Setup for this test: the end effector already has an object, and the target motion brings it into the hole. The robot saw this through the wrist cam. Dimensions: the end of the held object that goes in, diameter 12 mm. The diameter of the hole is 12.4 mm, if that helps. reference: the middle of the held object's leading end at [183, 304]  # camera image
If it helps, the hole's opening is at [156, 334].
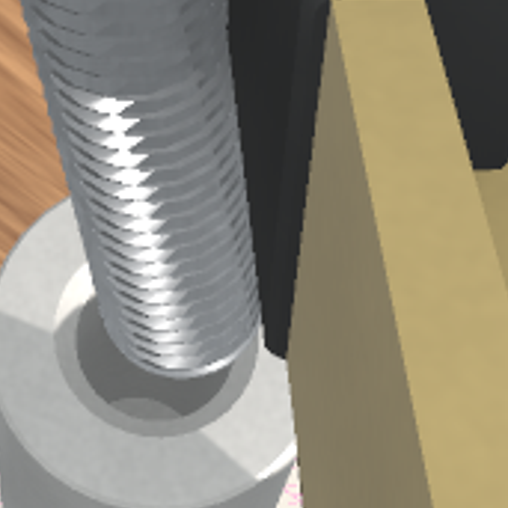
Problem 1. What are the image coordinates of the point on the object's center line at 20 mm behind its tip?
[156, 159]
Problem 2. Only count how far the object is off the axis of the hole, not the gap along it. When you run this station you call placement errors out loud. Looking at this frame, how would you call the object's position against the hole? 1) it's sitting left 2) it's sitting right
2
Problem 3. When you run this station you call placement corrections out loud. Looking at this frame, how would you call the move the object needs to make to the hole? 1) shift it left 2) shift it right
1
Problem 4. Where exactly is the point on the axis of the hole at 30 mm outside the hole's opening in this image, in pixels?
[177, 186]
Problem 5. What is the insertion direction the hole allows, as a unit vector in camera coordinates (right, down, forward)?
[0.01, 0.53, 0.85]
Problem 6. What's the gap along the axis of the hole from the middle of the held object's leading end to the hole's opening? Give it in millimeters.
11.5 mm
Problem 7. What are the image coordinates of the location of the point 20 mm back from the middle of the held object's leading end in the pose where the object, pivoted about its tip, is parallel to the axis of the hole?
[201, 200]
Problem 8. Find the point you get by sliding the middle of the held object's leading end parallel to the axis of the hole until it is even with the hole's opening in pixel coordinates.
[175, 353]
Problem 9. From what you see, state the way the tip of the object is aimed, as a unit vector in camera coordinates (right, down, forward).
[0.15, 0.64, 0.75]
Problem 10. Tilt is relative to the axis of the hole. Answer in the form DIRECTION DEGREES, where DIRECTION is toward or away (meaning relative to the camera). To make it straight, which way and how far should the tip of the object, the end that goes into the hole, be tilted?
away 7
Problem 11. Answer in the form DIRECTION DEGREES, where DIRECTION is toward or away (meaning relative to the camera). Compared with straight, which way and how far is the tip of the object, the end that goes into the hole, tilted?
toward 7
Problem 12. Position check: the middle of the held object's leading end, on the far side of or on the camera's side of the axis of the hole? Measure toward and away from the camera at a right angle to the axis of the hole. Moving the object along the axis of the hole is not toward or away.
Camera's side
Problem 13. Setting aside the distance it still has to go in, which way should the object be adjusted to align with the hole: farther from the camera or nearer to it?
Farther
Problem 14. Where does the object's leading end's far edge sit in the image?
[196, 233]
